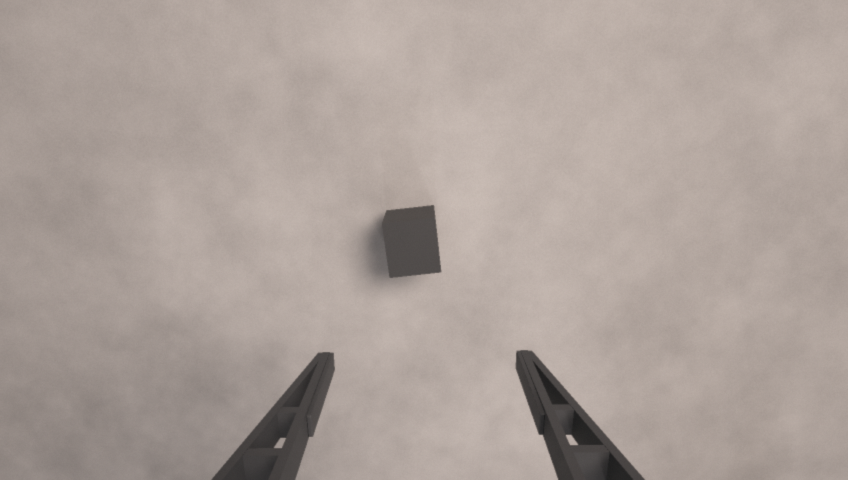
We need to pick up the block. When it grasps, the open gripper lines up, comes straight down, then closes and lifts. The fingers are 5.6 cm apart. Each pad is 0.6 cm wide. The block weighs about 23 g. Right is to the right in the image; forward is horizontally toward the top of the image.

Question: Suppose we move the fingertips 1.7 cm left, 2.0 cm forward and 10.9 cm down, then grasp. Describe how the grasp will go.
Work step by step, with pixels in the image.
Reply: Open fingertips: (337, 216) and (445, 215)
Their height above the table: 2.8 cm
Way in: clear.
The fingers overlap it by 0.3 cm from their tips.
They meet a corner or a slope.
That's too steep for friction to hold.
Answer: It slips out as the fingers close.

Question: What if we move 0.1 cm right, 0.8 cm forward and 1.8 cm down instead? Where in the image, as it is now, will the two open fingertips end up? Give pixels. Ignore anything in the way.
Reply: (345, 312) and (509, 311)

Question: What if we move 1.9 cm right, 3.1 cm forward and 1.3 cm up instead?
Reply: (392, 282) and (604, 280)

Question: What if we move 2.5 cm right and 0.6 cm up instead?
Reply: (416, 371) and (604, 369)

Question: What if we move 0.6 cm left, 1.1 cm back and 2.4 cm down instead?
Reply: (332, 352) and (486, 351)

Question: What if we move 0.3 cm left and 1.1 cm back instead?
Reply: (327, 393) and (504, 391)
